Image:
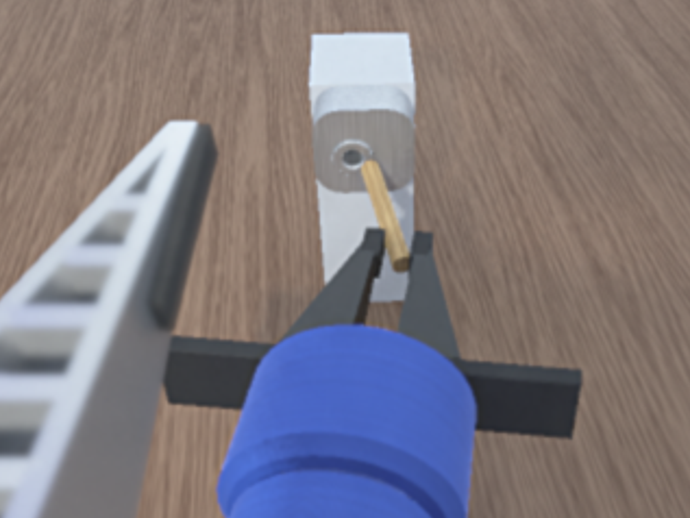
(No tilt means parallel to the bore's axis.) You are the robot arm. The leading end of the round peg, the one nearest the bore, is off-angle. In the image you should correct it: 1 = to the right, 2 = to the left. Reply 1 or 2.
1
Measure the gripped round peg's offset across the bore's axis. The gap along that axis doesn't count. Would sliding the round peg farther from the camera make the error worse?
Yes
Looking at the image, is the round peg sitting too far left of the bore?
No
